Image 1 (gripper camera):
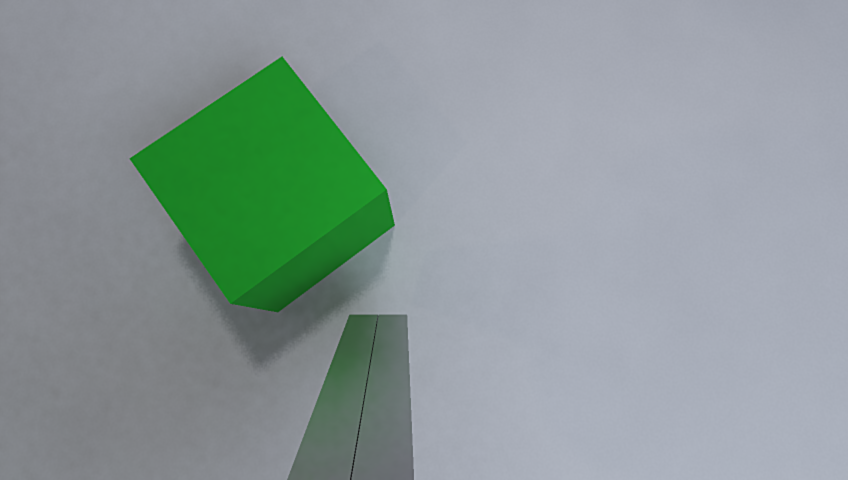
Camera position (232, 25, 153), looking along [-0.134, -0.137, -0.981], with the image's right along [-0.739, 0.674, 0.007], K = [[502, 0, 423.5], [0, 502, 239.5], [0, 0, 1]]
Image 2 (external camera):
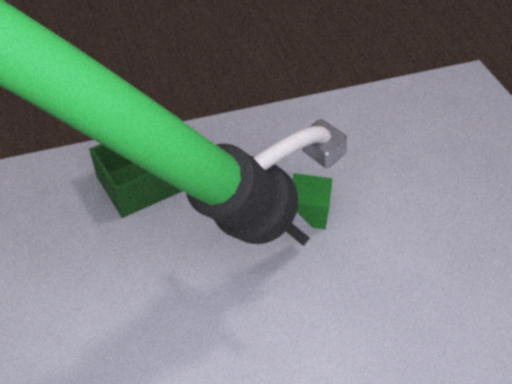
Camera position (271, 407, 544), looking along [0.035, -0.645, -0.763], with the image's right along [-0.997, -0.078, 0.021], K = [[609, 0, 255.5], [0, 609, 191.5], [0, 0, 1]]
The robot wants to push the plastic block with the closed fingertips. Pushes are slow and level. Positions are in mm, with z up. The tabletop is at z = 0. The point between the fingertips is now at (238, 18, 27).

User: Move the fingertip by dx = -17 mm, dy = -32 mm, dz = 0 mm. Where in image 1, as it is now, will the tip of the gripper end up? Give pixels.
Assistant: (348, 195)

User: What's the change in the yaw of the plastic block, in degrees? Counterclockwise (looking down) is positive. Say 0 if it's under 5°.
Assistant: 23
